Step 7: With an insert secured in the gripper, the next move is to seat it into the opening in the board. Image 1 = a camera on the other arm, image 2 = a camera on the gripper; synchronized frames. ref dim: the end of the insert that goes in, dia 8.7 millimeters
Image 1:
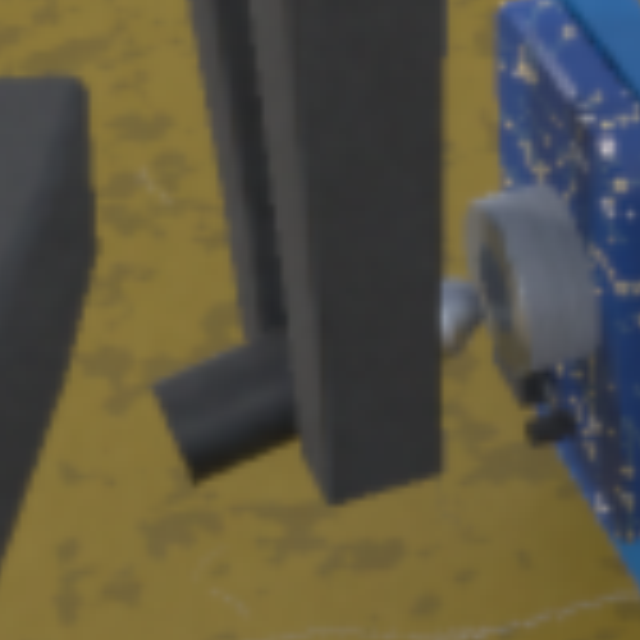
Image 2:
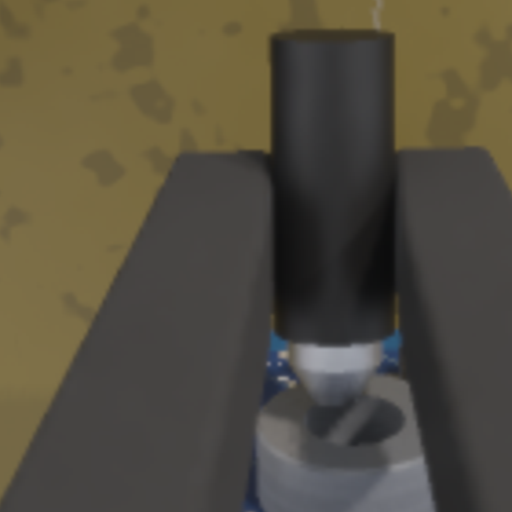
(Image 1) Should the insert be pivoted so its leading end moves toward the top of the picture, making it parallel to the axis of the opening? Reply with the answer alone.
No
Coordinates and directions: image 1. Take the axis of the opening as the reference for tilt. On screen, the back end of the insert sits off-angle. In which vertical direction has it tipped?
Down
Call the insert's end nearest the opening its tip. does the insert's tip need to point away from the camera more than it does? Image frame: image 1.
yes
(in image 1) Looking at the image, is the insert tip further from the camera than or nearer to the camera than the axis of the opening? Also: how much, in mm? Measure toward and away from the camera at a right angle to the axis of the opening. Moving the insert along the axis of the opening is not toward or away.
Nearer, 1.9 mm
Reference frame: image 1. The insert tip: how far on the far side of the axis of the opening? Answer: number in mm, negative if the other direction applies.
-1.9
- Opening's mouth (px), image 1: (494, 288)
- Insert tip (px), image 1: (477, 298)
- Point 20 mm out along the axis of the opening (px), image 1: (307, 340)
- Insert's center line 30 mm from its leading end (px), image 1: (202, 421)
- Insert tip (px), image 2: (335, 400)
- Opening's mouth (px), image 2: (354, 419)
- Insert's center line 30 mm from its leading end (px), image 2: (332, 72)
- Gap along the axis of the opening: 2.5 mm
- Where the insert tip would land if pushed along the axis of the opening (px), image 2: (335, 424)
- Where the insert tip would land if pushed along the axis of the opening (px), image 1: (500, 292)
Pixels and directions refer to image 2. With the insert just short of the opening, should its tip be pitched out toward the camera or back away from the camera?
Back away from the camera
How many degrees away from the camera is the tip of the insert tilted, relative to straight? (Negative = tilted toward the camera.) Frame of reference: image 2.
-12°
